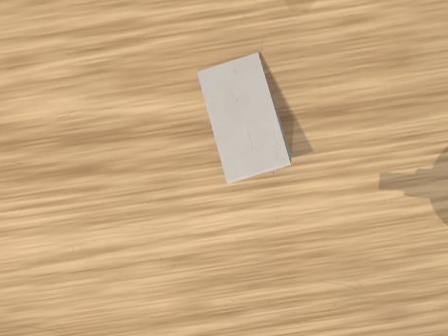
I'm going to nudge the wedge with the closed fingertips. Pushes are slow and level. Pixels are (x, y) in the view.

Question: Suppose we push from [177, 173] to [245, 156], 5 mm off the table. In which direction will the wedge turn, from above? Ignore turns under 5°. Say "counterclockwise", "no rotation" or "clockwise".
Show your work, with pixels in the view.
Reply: In the view, it goes mostly right.
The center of mass is at [248, 130].
The push's line passes below the center of mass.
Pushing right, below the center of mass, turns it counterclockwise.
Answer: counterclockwise
